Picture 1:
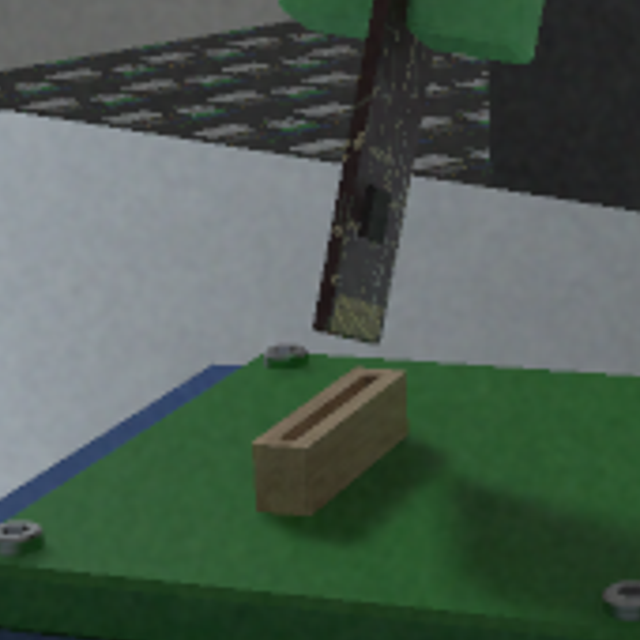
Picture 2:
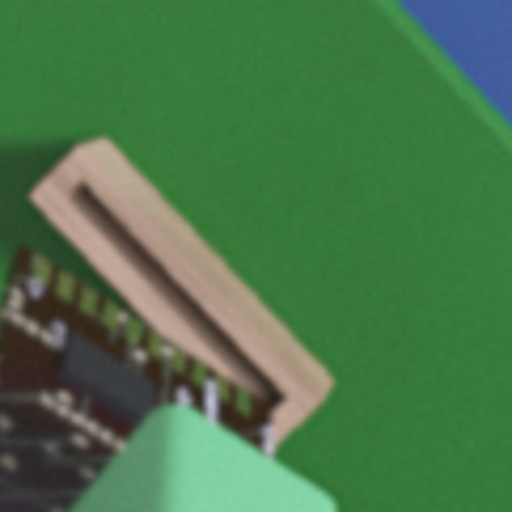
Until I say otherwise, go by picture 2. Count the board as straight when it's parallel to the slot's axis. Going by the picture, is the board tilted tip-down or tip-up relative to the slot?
tip-up

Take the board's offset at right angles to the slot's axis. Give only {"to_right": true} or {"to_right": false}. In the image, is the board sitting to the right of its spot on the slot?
{"to_right": false}

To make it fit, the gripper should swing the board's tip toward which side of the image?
Right

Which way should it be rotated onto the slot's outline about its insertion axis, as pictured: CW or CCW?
CW

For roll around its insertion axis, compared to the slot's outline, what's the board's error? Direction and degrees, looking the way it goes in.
Counterclockwise 7°

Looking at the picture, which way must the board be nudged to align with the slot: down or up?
Up

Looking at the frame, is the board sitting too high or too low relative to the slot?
Too low

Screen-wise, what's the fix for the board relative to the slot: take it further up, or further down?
Take it further up on the screen.
